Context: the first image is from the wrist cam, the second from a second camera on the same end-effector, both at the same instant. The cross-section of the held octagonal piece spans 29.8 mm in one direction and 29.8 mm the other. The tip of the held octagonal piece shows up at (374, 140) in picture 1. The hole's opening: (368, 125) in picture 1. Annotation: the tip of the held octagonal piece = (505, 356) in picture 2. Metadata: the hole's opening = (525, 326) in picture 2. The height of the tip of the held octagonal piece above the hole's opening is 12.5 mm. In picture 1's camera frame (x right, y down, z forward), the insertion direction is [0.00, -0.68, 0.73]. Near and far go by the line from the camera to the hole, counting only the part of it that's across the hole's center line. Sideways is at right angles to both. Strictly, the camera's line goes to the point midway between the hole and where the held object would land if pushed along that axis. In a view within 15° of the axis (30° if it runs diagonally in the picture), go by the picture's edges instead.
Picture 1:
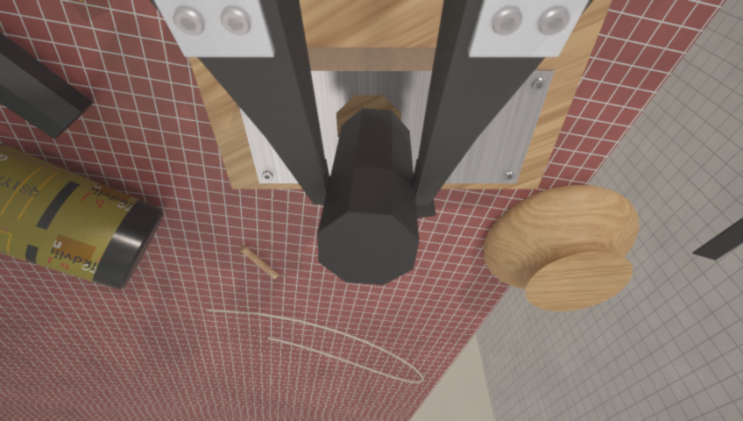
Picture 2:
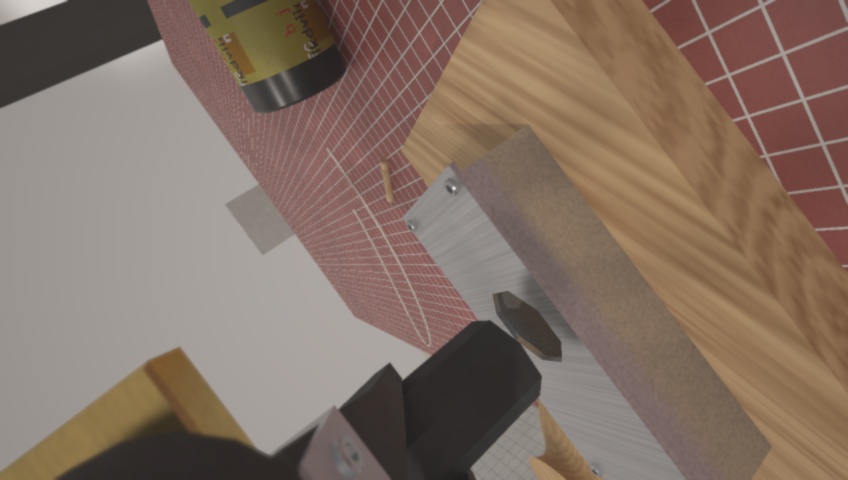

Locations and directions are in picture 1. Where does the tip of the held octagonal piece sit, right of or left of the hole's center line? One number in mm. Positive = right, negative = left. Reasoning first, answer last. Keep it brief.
Tip at (374, 140), hole at (368, 125)
Gap along the axis ≈ 12.5 mm
Pushed straight in, it lands at (374, 126)
Its miss has a component of 5.9 px right
Scale that way ≈ 2.13 px/mm
Offset = 5.9 / 2.13 = 2.8 mm
Answer: 2.8

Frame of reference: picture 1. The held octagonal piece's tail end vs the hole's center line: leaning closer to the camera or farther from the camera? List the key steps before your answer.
If it were straight, the held octagonal piece would be seen about 33° from end-on
It's seen about 28° from end-on
Its tail end leans 33 - 28 = 5° closer to the camera, so its tip points farther from the camera
Answer: Closer

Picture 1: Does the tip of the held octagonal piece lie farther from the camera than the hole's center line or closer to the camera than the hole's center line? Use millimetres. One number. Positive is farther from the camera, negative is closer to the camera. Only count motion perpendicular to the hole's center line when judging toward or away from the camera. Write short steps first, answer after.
Picture 1: tip at (374, 140), hole at (368, 125)
Picture 2: tip at (505, 356), hole at (525, 326)
Let g be the gap along the axis, d the offset away from picture 1's camera, and s the offset to the right in picture 1
s ≈ 2.8 mm
In picture 1 it looks 6.7 mm out along the axis: 0.5 g + 0.86 d - 0.01 s = 6.7
In picture 2 it looks 12.1 mm out along the axis: 0.92 g + 0.36 d + 0.12 s = 12.1
Solving: g = 12.6 mm, d = 0.5 mm
Answer: 0.5
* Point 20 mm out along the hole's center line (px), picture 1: (368, 149)
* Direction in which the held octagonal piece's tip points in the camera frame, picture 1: [0.04, -0.63, 0.78]
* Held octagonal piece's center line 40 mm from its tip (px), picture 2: (415, 440)
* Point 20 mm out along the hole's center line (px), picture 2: (485, 365)
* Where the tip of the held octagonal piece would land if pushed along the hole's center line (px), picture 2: (529, 333)

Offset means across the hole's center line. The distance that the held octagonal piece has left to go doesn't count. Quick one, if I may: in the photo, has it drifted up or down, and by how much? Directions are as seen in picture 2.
Down, 2.5 mm
